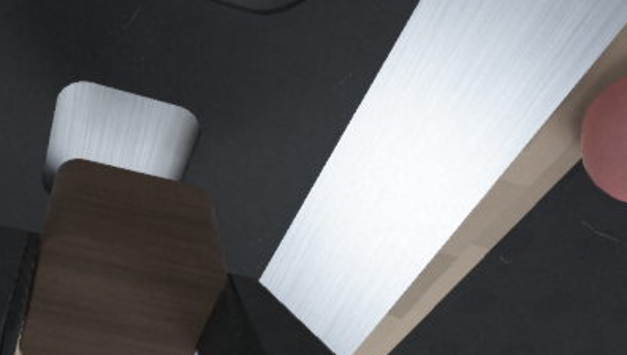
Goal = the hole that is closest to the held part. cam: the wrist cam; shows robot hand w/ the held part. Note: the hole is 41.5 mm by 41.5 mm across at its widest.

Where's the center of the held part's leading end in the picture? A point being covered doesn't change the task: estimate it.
[121, 236]

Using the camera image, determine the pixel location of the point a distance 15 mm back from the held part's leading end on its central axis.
[119, 276]

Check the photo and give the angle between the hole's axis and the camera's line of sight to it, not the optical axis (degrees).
31

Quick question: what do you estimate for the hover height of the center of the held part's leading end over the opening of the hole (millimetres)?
43

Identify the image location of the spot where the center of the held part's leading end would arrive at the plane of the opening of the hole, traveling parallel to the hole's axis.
[130, 141]

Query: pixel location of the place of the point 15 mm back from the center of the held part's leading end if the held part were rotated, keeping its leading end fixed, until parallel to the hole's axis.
[117, 281]

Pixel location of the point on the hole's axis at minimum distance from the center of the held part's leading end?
[105, 254]

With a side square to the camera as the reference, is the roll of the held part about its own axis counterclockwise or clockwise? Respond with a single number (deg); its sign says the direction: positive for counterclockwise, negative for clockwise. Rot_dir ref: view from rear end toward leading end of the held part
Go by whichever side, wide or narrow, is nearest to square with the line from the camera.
-12

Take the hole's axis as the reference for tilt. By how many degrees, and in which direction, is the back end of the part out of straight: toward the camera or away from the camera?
5°, toward the camera

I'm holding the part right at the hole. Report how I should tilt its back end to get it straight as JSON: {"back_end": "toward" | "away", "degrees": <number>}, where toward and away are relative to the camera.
{"back_end": "away", "degrees": 5}

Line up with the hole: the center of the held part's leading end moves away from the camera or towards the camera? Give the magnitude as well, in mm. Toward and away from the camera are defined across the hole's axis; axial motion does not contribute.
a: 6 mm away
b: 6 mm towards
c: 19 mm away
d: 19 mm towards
a

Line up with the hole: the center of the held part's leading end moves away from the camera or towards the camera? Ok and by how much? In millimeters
6 mm away
